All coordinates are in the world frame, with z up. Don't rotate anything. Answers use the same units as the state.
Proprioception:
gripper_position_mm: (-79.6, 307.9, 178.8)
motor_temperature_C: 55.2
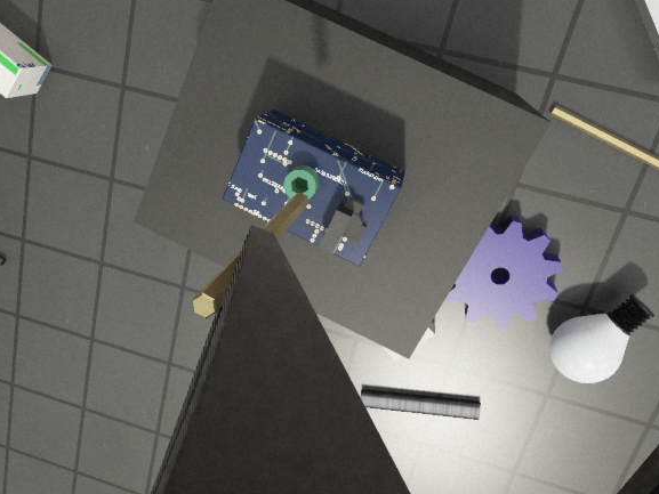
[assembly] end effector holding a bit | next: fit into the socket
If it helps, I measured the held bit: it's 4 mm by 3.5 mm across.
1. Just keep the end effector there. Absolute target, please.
(-79.6, 307.9, 178.8)
